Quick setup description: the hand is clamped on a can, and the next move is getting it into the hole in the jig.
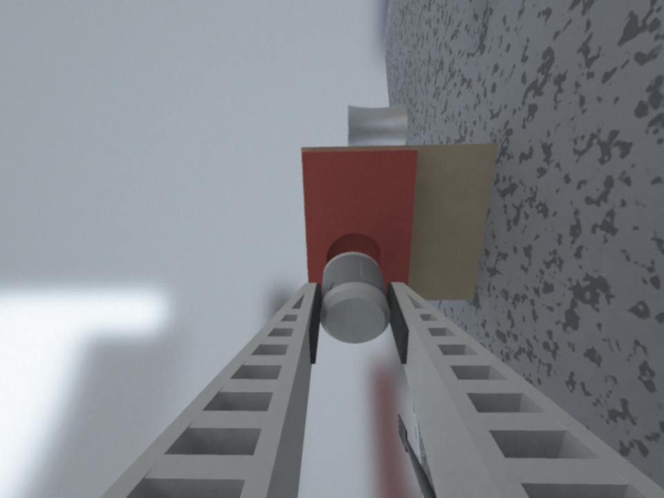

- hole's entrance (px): (354, 260)
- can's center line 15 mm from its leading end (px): (353, 297)
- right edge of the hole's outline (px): (382, 257)
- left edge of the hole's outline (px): (326, 263)
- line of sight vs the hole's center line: 22°
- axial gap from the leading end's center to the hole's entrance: 9.0 mm
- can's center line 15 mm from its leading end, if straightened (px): (353, 292)
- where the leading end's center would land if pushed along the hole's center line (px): (351, 265)
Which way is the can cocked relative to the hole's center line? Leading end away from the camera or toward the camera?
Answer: toward
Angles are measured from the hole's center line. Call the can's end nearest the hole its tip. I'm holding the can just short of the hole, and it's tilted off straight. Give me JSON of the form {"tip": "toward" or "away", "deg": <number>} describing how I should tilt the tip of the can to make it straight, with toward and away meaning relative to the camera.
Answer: {"tip": "away", "deg": 8}
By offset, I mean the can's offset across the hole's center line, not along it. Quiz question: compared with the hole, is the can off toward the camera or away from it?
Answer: Away from it
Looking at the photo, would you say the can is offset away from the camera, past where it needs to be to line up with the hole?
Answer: Yes
